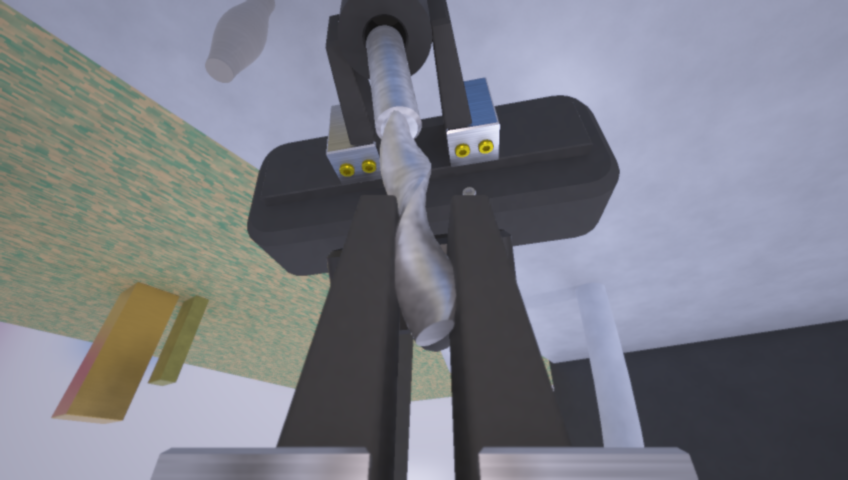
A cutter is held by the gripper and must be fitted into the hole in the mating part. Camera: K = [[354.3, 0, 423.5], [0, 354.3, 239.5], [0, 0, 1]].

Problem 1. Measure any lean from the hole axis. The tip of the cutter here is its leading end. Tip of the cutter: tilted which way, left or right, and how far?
4.7° to the left
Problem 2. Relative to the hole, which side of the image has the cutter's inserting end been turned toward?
Left
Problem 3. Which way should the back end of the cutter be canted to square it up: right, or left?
It should be canted left.
